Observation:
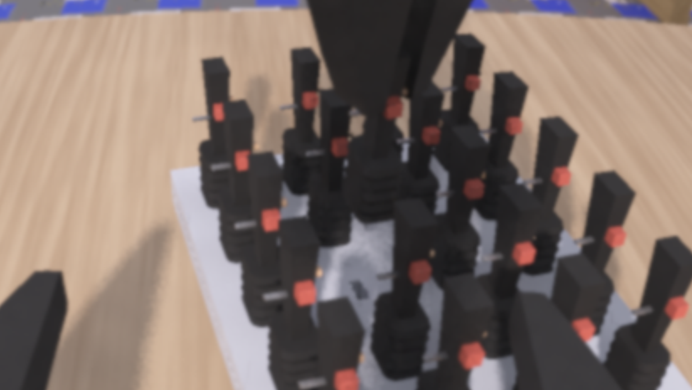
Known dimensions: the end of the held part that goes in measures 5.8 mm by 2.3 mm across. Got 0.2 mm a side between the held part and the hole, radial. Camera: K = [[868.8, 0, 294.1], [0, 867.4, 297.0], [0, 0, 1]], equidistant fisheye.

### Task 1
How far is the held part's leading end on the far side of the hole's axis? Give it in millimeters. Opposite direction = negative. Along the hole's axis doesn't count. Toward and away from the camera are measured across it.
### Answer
0
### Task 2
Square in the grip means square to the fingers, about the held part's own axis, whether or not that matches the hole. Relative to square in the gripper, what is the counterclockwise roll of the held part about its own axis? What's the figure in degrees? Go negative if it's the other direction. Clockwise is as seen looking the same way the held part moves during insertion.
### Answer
-25
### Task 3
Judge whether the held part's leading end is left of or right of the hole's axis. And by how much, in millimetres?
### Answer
0 mm
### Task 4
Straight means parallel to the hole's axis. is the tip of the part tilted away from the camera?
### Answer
yes
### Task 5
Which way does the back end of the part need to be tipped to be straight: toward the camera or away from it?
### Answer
The back end needs to be tipped away from the camera.
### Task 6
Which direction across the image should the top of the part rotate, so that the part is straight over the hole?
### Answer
Left
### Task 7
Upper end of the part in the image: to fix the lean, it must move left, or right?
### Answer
left
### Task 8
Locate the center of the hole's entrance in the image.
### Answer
(359, 289)
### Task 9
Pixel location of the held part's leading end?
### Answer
(366, 222)
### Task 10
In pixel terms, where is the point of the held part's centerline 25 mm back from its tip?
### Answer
(378, 127)
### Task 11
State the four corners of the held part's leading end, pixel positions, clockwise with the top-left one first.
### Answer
(356, 214), (366, 213), (376, 230), (366, 232)
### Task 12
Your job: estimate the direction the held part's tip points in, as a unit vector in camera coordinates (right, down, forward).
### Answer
[-0.04, 0.69, 0.72]
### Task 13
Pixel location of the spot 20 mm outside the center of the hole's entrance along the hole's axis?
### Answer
(366, 218)
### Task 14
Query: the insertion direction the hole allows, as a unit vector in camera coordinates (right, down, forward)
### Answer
[-0.02, 0.75, 0.66]
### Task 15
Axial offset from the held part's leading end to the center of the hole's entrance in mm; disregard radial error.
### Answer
19 mm
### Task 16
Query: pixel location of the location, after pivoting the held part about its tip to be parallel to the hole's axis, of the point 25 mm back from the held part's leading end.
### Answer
(375, 121)
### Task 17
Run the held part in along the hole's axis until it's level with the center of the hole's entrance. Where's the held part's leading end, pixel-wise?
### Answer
(360, 290)
